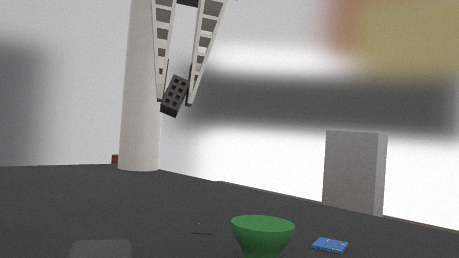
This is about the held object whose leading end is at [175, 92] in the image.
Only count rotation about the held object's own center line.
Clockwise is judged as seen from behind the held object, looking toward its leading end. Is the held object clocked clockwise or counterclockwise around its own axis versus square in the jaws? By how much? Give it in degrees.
counterclockwise, 15.2 degrees
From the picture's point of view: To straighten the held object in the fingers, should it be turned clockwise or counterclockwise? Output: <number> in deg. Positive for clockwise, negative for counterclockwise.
-15.2
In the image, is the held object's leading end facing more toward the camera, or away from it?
toward
